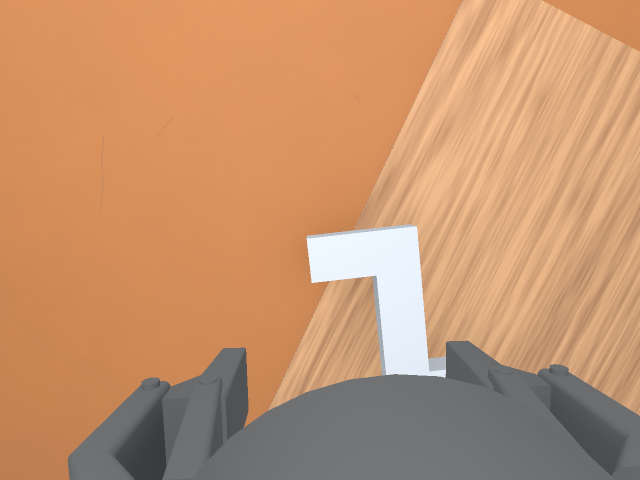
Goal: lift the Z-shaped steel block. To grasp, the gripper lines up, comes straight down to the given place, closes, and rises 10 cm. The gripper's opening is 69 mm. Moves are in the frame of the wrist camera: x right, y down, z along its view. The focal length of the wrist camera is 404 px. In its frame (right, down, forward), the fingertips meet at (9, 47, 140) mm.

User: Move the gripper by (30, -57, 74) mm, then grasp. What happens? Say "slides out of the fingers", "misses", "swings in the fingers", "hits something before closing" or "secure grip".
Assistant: hits something before closing

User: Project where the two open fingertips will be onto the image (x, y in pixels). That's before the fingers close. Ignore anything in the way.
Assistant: (329, 224) and (458, 220)
